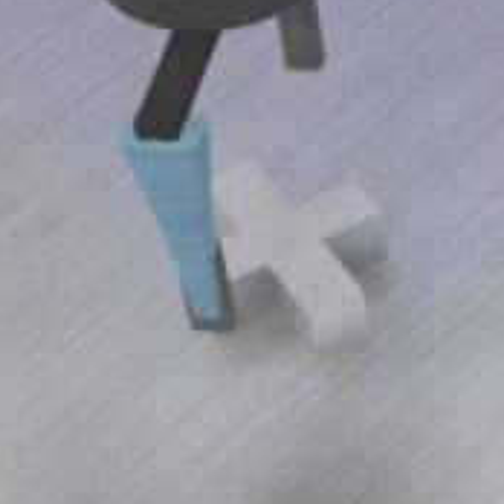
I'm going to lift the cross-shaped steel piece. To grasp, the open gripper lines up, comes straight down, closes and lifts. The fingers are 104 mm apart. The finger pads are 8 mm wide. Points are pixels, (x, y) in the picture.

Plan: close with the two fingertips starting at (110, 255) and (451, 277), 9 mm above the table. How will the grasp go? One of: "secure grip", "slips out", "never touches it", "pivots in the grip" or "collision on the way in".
secure grip
